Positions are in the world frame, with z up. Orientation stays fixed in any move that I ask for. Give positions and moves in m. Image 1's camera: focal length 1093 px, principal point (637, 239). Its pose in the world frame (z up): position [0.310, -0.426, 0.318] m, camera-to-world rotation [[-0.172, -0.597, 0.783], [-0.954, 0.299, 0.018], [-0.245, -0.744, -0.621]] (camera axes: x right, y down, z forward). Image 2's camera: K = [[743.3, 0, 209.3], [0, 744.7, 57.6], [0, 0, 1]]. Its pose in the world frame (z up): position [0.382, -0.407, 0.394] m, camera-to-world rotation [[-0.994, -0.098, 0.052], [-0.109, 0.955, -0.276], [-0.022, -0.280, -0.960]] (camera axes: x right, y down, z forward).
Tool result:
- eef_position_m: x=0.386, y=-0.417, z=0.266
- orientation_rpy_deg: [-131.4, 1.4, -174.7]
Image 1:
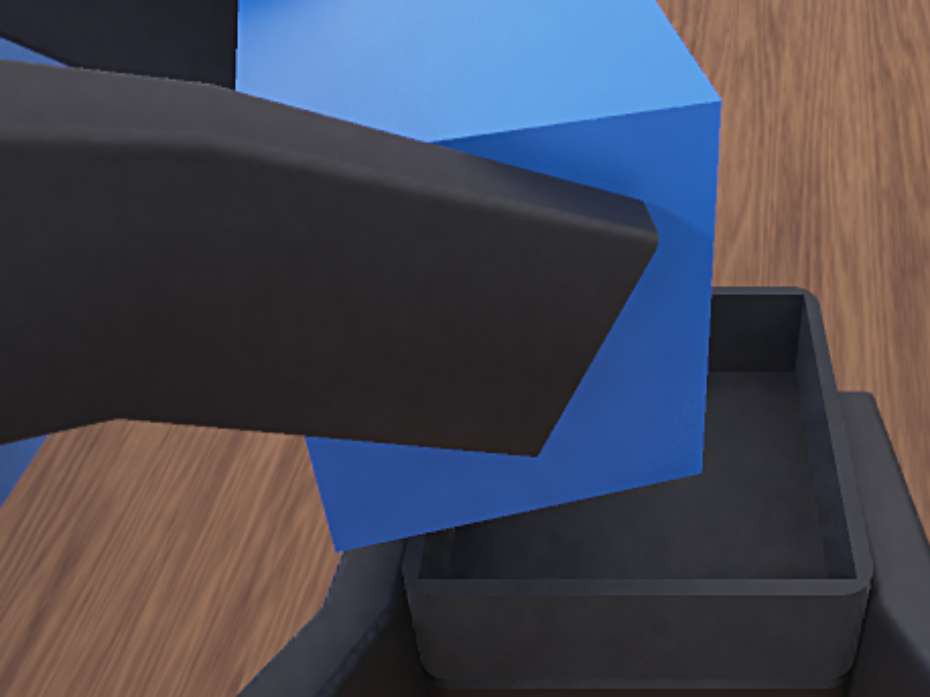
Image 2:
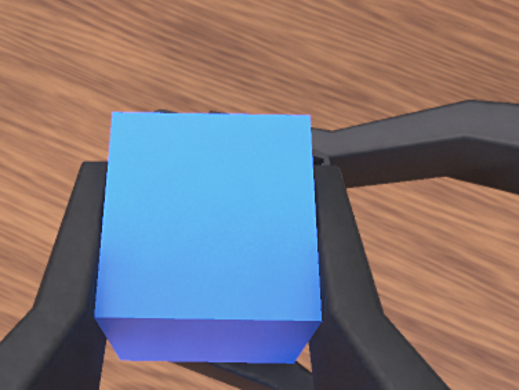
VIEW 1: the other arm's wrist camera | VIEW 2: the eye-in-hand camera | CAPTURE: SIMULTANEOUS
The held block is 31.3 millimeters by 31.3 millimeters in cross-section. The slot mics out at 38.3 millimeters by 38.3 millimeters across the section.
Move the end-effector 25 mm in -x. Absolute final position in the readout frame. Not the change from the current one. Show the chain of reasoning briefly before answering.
Now at x=0.386, y=-0.417, z=0.266
Move by x=-0.025, y=0.000, z=0.000
x: 0.386 - 0.025 = 0.361
y: -0.417 + 0.000 = -0.417
z: 0.266 + 0.000 = 0.266
So: x=0.361, y=-0.417, z=0.266

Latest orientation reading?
[-131.4, 1.4, -174.7]

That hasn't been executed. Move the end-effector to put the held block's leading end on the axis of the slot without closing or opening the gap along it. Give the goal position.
x=0.386, y=-0.430, z=0.263
